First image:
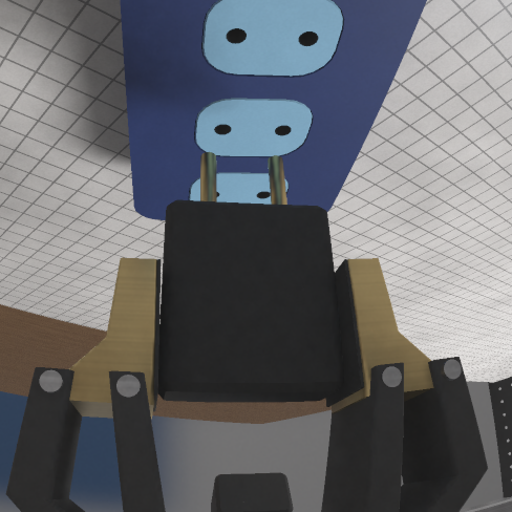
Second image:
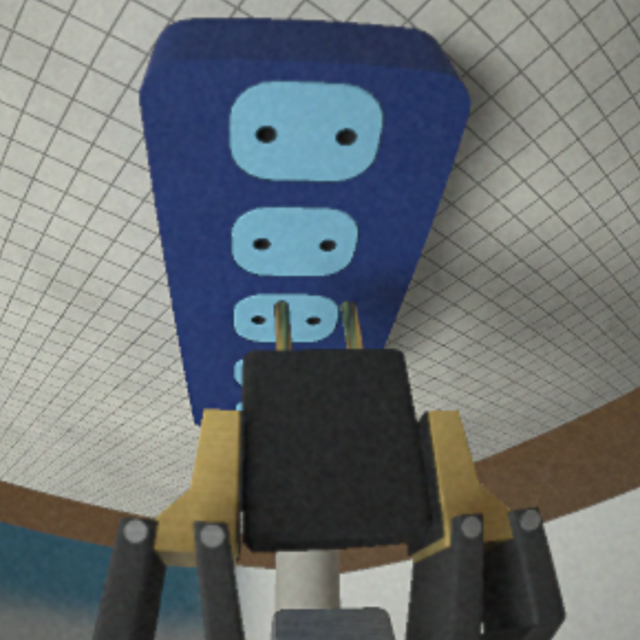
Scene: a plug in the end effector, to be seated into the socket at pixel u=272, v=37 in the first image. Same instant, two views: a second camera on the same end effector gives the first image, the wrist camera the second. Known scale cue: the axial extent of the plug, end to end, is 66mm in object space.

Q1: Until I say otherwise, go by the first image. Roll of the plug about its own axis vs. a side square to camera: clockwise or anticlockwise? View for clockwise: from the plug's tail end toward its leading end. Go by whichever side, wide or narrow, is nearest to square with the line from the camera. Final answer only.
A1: clockwise
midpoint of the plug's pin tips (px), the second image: [315, 304]
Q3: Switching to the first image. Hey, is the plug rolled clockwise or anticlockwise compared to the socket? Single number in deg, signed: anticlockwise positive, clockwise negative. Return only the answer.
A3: -1
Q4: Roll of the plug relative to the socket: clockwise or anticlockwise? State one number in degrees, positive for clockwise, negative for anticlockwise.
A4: +1
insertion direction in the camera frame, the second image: [0.02, -0.79, 0.61]
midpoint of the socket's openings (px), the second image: [286, 320]
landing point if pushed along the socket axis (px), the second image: [311, 261]
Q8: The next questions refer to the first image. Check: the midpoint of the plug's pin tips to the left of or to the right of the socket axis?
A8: left
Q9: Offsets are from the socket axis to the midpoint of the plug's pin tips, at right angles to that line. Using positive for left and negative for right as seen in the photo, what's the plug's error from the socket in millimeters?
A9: +12.4 mm
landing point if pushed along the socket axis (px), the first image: [238, 114]
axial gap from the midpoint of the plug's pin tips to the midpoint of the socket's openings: 15.5 mm
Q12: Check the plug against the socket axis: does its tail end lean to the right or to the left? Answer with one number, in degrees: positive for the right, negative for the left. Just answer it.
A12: -2
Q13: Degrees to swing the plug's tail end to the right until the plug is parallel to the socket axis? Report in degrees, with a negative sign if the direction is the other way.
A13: +2
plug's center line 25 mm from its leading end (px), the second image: [323, 383]
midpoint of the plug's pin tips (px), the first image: [242, 157]
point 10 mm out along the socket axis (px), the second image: [286, 345]
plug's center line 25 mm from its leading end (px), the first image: [245, 237]
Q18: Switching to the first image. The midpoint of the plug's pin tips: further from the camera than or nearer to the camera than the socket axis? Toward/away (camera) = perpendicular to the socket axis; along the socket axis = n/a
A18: further
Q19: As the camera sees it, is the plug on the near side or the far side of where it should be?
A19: the far side
